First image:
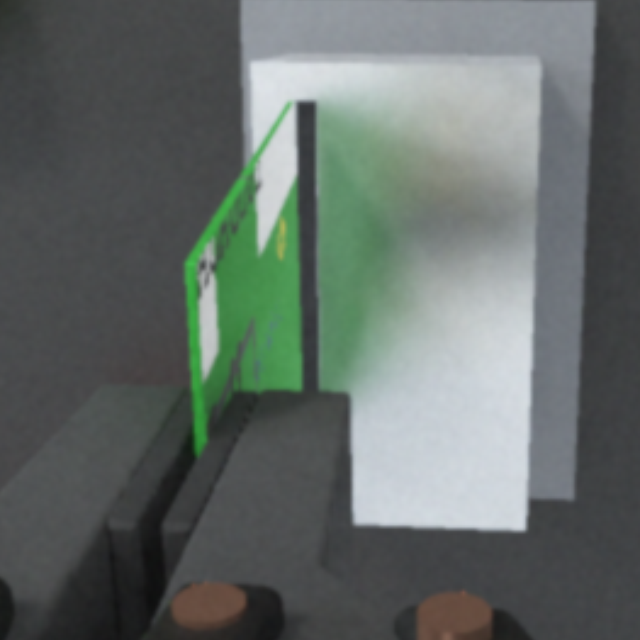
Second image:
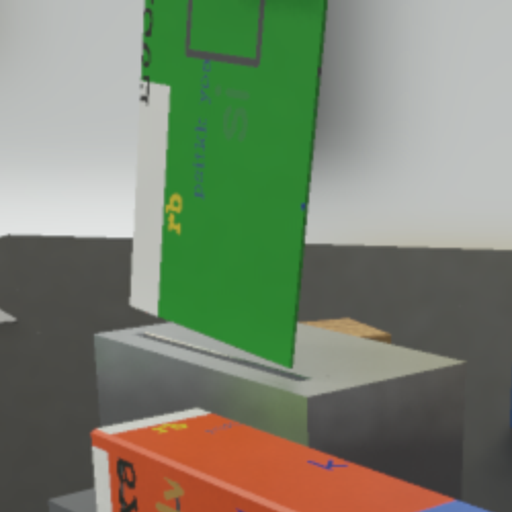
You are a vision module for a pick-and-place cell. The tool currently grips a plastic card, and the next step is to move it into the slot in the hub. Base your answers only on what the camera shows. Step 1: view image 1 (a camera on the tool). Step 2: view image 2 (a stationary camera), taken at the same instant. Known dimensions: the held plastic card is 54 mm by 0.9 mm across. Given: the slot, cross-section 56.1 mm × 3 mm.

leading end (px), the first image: [296, 284]
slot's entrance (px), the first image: [308, 289]
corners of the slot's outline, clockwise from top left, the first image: [295, 101], [315, 101], [319, 464], [301, 464]
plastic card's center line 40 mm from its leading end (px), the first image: [266, 378]
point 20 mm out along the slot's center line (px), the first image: [285, 320]
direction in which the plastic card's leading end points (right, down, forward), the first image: [0.00, -0.35, 0.94]
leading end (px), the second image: [205, 335]
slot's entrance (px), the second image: [215, 354]
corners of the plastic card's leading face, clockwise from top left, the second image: [133, 307], [137, 307], [288, 367], [284, 367]
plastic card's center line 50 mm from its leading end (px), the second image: [223, 75]
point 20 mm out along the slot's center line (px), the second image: [211, 255]
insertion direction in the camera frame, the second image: [-0.02, 0.94, 0.34]
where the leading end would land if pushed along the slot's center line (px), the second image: [206, 354]
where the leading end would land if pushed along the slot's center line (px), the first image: [300, 279]
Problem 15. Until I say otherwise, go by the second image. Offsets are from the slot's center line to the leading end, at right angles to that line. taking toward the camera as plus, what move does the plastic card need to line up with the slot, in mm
+0.6 mm
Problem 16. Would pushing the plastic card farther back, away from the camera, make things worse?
Yes
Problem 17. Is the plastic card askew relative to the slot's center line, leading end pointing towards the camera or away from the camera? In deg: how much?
away, 1°
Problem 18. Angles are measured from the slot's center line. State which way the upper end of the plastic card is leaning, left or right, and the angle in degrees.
Right, 6 degrees
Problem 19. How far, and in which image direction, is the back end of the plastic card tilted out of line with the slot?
6° to the right
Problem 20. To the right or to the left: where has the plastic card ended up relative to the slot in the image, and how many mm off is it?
To the left, 1.8 mm
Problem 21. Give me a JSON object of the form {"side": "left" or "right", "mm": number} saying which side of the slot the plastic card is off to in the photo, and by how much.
{"side": "left", "mm": 1.8}
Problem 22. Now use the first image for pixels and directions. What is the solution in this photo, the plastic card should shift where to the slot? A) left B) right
B
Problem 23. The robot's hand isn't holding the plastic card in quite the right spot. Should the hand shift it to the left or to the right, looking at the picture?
It should shift it to the right.
